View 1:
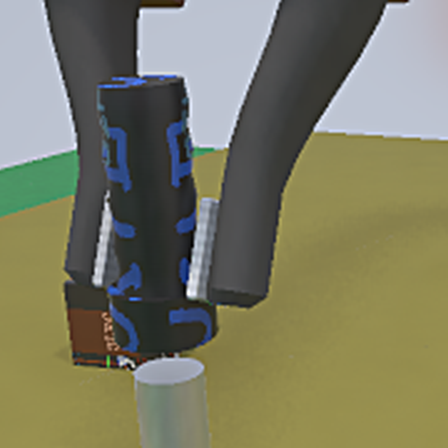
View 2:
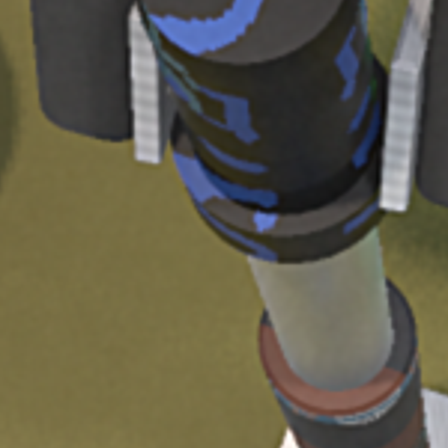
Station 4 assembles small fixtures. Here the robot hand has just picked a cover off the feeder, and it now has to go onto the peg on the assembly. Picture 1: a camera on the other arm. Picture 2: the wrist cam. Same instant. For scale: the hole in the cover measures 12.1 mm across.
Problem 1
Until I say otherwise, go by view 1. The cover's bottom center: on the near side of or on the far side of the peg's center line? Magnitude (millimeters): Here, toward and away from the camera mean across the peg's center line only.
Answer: 0.0 mm
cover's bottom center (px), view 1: (166, 335)
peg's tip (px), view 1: (168, 370)
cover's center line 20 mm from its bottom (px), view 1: (154, 211)
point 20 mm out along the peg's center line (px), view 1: (156, 248)
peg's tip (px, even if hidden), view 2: (296, 181)
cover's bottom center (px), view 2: (293, 158)
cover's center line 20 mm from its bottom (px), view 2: (271, 71)
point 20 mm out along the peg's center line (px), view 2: (275, 99)
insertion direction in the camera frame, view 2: [0.06, 0.29, 0.96]
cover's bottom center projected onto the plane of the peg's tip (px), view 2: (299, 180)
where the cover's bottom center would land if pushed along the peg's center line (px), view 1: (170, 370)

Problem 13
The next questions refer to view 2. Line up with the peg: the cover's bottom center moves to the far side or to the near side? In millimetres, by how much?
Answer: 0.0 mm
